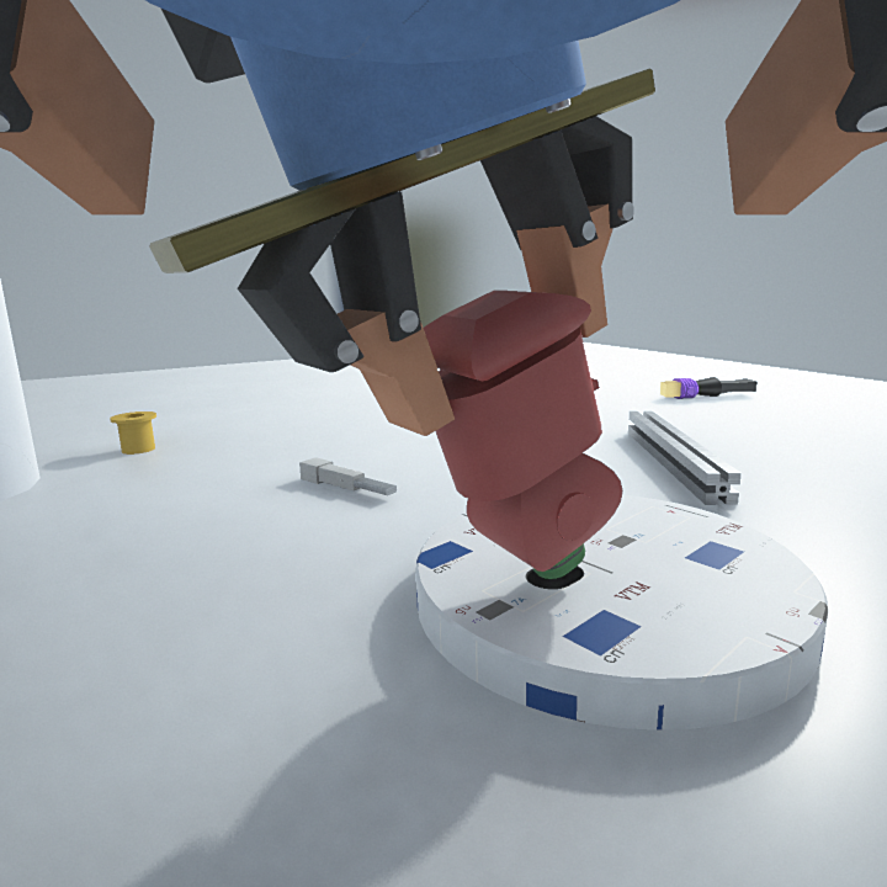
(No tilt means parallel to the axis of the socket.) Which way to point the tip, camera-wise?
Toward the camera.
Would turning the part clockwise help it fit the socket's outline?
No.
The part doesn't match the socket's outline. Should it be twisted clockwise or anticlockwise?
anticlockwise
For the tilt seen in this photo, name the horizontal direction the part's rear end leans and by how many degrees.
Left, 13.8°
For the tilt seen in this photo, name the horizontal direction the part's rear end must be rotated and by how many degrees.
Right, 13.8°
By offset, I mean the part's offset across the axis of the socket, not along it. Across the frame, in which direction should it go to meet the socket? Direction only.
left
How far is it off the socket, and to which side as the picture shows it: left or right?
1.4 mm to the right
